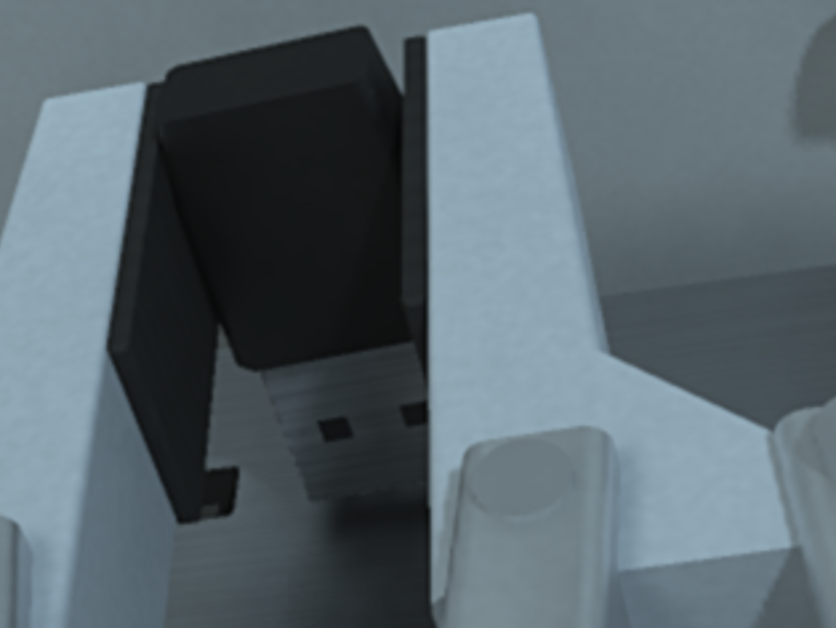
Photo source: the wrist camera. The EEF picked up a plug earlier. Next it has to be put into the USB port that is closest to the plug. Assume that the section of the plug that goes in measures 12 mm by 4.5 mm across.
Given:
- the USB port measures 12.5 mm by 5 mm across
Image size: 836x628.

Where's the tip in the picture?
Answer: (401, 465)
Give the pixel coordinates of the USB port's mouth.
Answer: (146, 502)
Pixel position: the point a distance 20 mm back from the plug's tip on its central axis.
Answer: (314, 217)
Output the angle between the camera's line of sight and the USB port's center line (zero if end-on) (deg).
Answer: 51 deg
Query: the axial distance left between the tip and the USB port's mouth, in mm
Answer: 2 mm
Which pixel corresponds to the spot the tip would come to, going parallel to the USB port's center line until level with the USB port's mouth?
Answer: (406, 484)
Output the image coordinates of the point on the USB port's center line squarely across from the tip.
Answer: (139, 483)
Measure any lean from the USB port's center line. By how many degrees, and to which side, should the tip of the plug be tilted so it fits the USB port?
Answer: 3° to the left
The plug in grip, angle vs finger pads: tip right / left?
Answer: right
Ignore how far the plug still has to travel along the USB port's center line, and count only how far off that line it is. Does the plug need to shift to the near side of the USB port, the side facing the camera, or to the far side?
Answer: far
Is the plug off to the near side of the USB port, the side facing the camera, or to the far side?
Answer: near
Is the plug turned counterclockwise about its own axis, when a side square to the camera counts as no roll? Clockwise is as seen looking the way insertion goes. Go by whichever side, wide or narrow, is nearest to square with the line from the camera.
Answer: no
